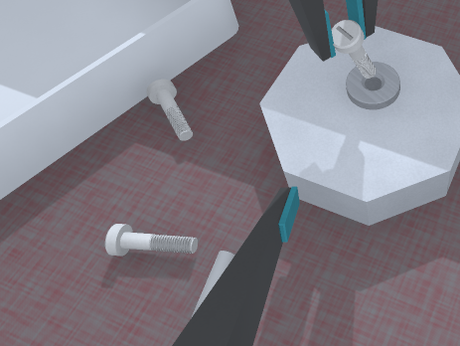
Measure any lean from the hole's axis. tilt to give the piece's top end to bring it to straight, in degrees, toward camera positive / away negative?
-12°
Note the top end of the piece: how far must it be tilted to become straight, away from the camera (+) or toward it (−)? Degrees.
12°
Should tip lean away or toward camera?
toward
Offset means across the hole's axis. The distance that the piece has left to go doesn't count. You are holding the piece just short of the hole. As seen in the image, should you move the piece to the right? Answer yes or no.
Yes
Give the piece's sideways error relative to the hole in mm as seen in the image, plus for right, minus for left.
-1.3 mm
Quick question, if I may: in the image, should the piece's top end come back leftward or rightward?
It should come back 15° rightward.
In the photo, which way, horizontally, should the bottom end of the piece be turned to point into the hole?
Left
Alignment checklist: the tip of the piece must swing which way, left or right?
left
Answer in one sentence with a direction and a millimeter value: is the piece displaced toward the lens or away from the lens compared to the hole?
It is displaced 2.1 mm away from the lens.
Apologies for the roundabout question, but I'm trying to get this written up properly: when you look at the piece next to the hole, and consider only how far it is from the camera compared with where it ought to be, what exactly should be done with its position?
Move it closer to the camera
